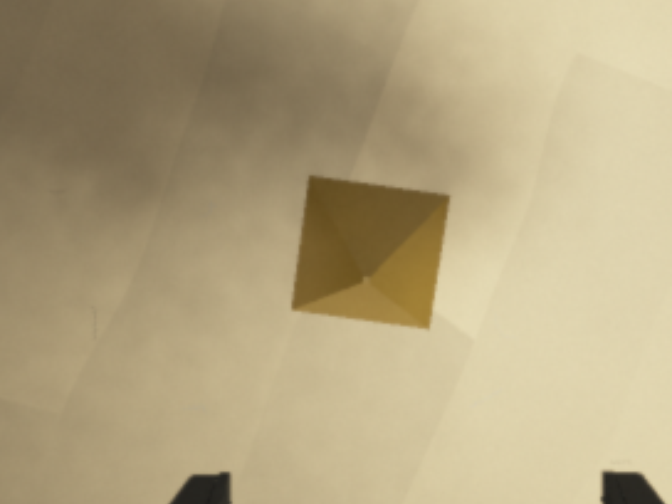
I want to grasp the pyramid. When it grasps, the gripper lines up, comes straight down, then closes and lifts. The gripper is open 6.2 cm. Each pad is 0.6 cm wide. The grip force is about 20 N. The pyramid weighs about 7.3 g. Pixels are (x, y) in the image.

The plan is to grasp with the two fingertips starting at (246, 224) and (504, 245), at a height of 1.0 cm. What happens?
It slips out of the fingers as they lift.
